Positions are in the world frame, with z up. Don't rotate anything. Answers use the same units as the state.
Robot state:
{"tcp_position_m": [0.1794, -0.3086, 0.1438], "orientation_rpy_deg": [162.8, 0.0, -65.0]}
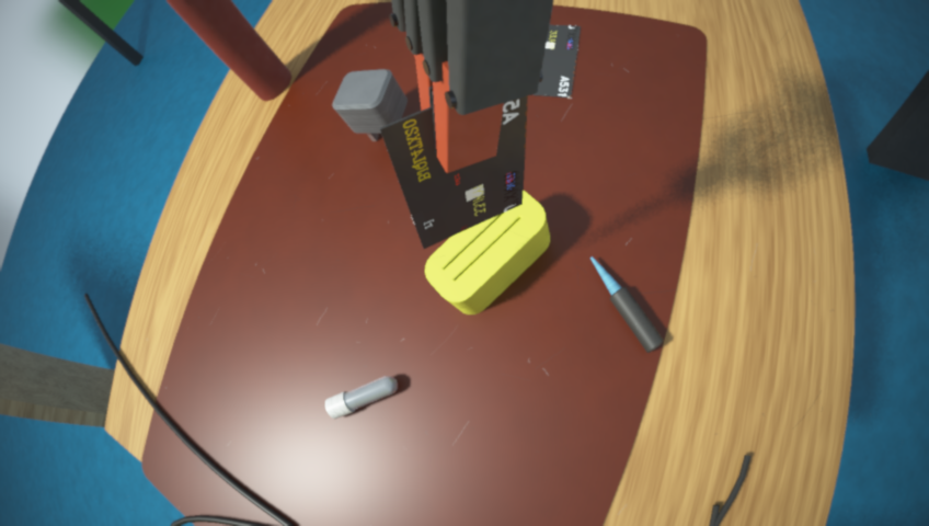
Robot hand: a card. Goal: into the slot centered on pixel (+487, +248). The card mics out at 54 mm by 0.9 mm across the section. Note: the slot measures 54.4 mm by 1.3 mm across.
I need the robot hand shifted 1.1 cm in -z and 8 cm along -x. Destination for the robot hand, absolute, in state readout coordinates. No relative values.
[0.0994, -0.3086, 0.1328]
